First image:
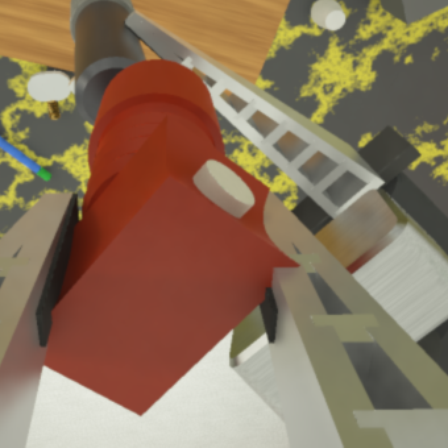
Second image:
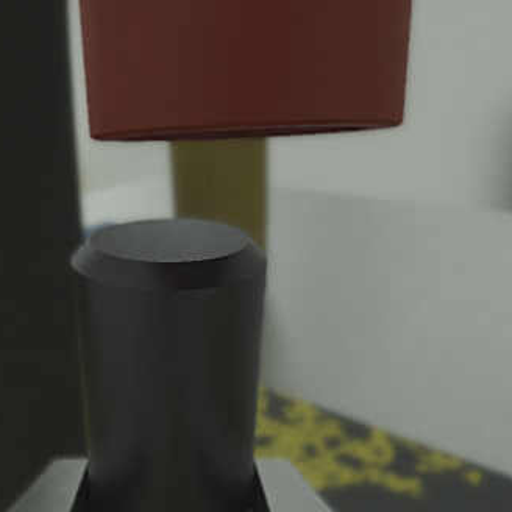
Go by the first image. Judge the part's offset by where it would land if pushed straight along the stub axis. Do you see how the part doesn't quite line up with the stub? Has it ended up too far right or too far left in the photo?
It's ended up too far right.
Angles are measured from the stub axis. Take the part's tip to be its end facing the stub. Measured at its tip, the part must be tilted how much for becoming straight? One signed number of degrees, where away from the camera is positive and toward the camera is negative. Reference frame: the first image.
-6°
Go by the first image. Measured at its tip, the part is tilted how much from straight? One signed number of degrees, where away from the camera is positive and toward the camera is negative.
+6°
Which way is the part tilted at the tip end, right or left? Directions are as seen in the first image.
Right
